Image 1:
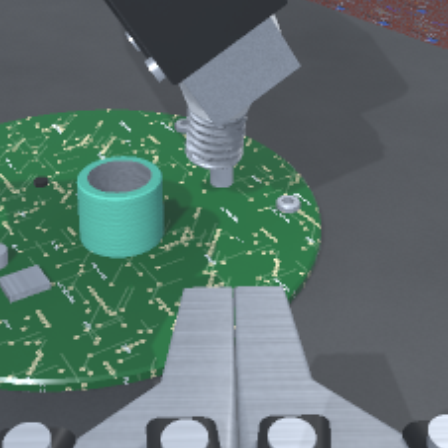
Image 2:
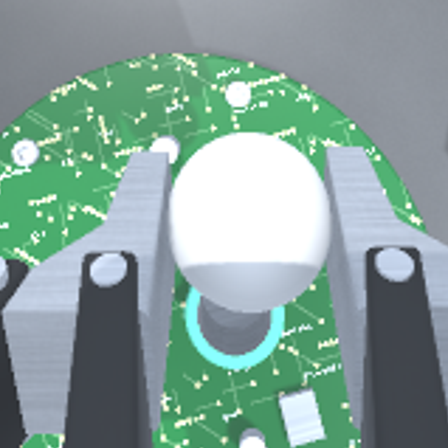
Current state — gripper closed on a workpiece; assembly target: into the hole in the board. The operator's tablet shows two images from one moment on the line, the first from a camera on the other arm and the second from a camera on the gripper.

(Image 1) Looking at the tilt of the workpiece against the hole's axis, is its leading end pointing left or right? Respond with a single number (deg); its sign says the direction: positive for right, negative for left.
-4

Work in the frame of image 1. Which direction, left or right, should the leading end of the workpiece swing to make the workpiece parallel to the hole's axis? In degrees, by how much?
right, 4°

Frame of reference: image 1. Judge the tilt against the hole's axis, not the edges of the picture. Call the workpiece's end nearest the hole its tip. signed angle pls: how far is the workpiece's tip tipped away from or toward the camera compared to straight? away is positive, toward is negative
+9°

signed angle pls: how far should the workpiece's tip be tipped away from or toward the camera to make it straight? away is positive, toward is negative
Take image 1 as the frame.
-9°

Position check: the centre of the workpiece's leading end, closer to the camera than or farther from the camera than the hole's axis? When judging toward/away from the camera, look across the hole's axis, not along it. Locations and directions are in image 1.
farther

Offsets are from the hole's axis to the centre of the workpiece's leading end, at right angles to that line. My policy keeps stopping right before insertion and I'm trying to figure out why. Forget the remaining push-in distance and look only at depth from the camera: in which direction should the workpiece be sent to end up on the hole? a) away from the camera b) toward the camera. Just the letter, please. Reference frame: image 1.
b
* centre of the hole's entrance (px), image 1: (119, 176)
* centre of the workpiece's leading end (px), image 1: (213, 153)
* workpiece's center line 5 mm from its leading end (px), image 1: (215, 135)
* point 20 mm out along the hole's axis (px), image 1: (116, 96)
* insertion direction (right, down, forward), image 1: [0.01, 0.95, 0.31]
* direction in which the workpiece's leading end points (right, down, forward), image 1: [-0.06, 0.89, 0.45]
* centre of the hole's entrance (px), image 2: (234, 314)
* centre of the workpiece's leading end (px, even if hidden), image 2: (224, 190)
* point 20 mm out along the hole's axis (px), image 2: (232, 357)
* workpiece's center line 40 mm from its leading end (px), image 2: (260, 231)
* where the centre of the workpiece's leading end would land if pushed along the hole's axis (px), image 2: (224, 189)
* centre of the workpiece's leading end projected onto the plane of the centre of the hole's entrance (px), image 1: (213, 157)

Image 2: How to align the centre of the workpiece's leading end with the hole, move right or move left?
right

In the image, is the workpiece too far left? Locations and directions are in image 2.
Yes

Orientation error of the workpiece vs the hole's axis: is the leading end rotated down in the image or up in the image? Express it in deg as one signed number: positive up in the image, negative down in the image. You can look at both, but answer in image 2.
-2

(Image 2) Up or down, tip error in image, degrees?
Down 2°

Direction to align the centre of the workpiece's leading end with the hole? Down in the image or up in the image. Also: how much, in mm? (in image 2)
down, 23.0 mm

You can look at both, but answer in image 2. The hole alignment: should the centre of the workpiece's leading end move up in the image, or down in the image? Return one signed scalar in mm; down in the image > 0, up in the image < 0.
23.0
